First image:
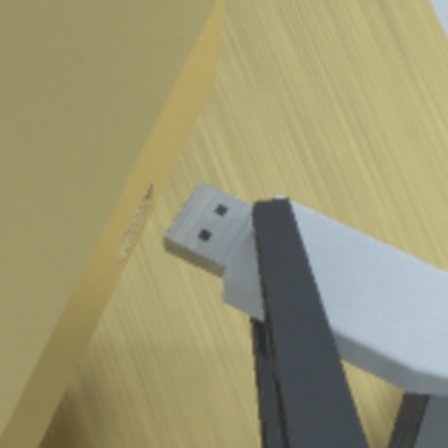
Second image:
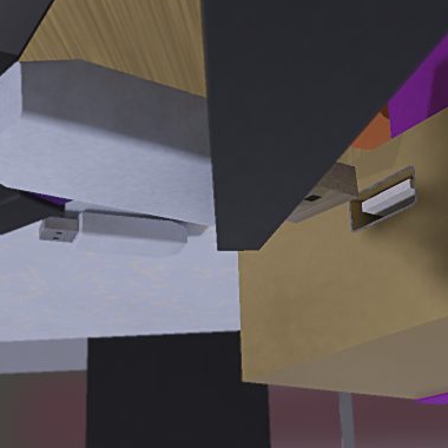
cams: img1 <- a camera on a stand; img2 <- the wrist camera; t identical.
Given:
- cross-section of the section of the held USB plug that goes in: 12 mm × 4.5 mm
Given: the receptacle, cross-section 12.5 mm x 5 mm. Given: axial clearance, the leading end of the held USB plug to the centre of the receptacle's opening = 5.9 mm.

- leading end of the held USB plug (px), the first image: [181, 215]
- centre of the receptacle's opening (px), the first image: [136, 222]
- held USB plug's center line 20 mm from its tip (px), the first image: [292, 268]
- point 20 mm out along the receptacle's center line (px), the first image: [253, 267]
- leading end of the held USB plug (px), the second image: [325, 196]
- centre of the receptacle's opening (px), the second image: [381, 200]
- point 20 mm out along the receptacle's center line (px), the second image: [263, 171]
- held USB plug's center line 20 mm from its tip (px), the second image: [216, 169]
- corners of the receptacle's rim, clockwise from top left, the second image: [350, 199], [412, 166], [415, 201], [352, 231]
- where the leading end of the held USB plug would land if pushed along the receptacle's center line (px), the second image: [357, 203]
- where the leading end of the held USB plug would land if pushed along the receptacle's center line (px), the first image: [147, 202]
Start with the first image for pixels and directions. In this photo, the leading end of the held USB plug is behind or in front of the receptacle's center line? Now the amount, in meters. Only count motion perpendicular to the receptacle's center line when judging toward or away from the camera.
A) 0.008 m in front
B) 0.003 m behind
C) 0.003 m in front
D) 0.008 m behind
B
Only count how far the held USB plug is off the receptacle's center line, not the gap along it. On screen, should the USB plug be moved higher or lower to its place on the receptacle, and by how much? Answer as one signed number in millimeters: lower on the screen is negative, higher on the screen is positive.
-4 mm
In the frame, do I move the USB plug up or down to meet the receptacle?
down
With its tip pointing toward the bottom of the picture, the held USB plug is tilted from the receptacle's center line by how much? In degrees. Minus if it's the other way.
-5
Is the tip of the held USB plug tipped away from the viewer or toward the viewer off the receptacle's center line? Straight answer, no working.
away
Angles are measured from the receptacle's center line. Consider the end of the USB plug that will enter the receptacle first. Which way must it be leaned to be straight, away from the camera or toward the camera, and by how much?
Toward the camera, 7°
